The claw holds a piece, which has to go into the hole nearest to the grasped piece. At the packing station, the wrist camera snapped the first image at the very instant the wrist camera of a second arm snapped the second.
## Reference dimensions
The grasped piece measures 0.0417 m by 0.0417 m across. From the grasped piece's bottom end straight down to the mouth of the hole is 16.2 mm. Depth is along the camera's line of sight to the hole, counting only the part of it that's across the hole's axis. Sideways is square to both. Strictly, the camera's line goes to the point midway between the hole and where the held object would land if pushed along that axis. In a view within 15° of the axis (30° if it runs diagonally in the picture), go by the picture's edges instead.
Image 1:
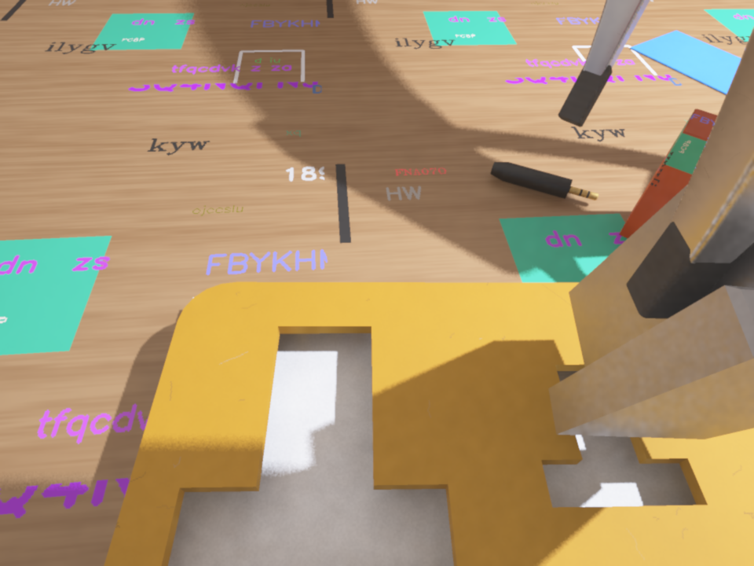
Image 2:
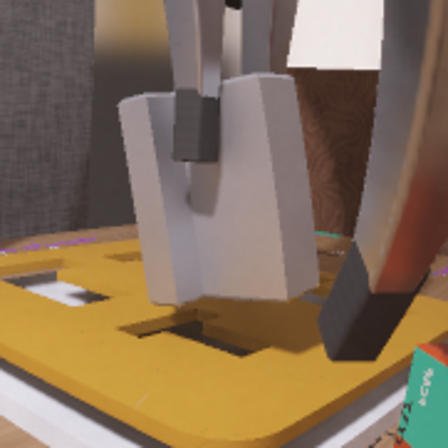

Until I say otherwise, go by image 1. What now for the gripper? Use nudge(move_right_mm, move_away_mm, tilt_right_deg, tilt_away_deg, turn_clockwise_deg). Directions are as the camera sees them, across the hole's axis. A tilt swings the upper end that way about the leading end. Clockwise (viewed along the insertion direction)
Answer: nudge(10.9, -7.5, -12, 1, -1)
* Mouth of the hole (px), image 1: [604, 428]
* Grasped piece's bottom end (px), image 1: [610, 361]
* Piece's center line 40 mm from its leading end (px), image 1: [721, 299]
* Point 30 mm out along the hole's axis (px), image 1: [656, 382]
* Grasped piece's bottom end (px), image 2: [245, 292]
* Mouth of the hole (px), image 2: [206, 333]
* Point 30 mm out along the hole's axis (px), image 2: [213, 240]
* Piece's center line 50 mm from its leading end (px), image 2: [223, 124]
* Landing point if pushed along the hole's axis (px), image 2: [240, 343]
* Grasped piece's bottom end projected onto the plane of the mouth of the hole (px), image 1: [588, 387]
